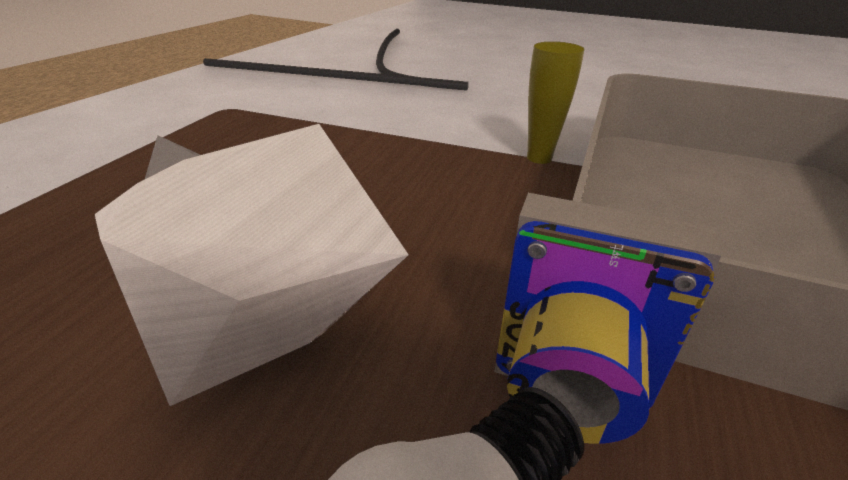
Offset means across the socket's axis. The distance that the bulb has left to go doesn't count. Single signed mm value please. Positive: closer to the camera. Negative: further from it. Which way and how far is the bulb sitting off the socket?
2.7
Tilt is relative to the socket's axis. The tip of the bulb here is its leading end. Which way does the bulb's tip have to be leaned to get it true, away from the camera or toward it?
Toward
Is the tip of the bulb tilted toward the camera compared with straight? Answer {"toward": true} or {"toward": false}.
{"toward": false}
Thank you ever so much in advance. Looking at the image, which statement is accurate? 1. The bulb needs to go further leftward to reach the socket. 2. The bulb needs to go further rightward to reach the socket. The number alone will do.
2
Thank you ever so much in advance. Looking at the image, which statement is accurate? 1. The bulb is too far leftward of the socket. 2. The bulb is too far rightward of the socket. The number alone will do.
1
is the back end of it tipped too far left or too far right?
left
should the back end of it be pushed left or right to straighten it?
right
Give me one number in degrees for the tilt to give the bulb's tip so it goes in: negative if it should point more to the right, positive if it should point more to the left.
+30°
